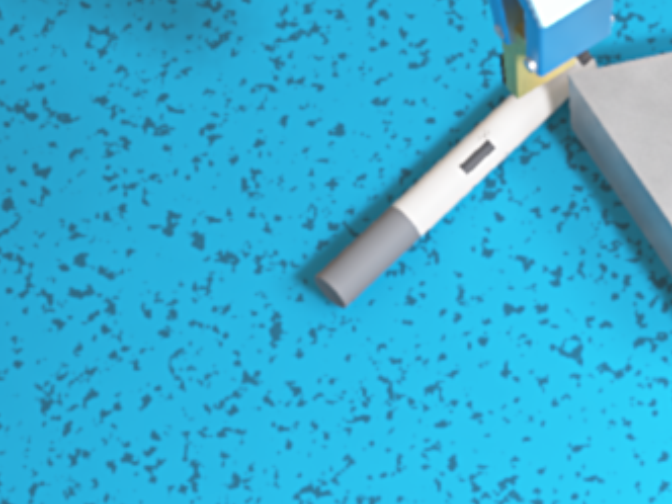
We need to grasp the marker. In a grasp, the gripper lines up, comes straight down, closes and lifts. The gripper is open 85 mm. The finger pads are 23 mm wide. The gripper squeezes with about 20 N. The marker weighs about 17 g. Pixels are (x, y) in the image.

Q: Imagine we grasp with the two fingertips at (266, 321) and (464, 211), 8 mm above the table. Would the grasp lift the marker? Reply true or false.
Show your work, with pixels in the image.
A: Way in: a finger hits the marker at (449, 182).
Answer: false
